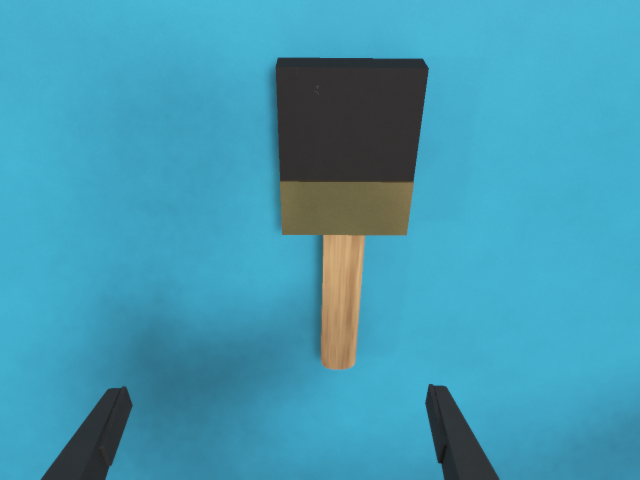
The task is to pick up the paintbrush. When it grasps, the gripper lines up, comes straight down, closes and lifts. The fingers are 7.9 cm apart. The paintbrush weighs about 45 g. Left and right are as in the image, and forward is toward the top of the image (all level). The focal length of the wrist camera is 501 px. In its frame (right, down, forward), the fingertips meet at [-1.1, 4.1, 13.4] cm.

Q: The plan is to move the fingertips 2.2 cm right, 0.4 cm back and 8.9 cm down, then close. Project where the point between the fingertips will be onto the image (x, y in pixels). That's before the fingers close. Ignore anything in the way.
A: [344, 223]

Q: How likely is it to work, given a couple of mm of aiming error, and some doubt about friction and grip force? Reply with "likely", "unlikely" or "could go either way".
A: unlikely

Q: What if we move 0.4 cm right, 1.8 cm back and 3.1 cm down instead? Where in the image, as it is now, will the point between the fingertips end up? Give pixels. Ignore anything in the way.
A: [299, 353]

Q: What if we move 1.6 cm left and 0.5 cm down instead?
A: [219, 379]

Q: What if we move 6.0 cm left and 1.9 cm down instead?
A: [79, 343]

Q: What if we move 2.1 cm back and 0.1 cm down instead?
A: [282, 437]

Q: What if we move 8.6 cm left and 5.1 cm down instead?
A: [38, 274]

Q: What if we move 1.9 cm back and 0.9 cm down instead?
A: [283, 409]

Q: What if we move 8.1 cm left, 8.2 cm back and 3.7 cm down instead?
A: [98, 446]
